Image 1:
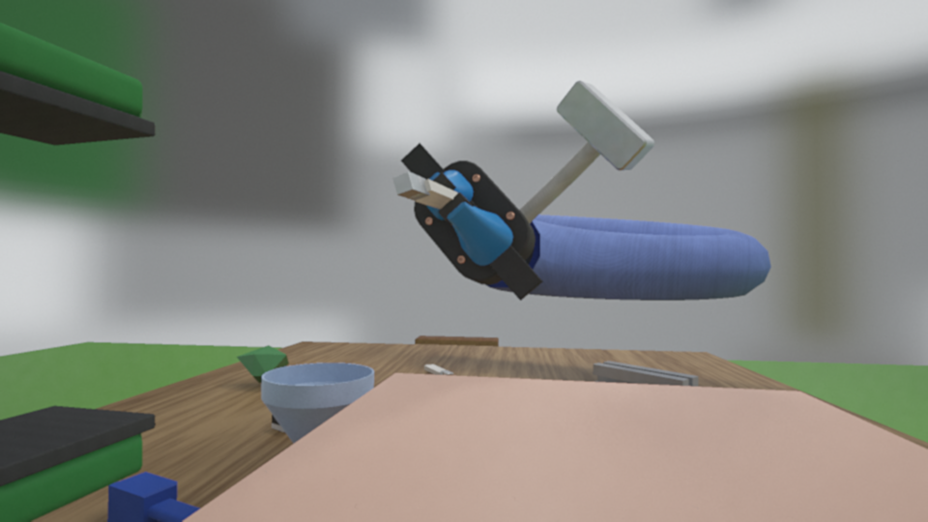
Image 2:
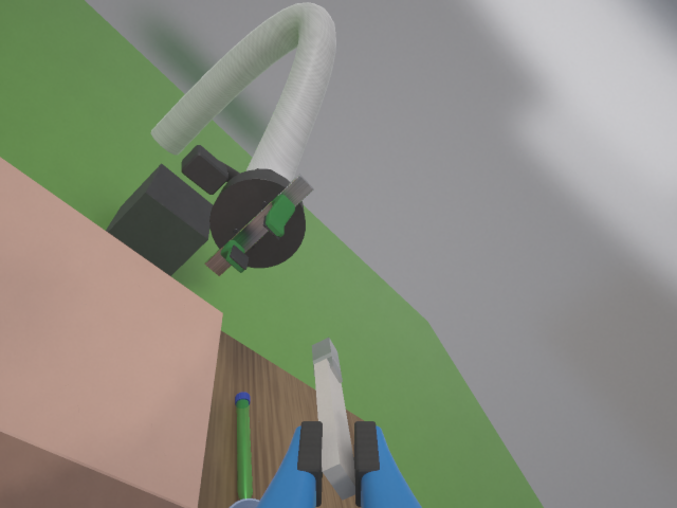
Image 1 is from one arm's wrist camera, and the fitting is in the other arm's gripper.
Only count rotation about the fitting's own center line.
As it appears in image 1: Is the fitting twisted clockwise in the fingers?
Yes

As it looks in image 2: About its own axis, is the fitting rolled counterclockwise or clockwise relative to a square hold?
Counterclockwise

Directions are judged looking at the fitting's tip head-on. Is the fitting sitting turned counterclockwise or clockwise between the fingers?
Clockwise
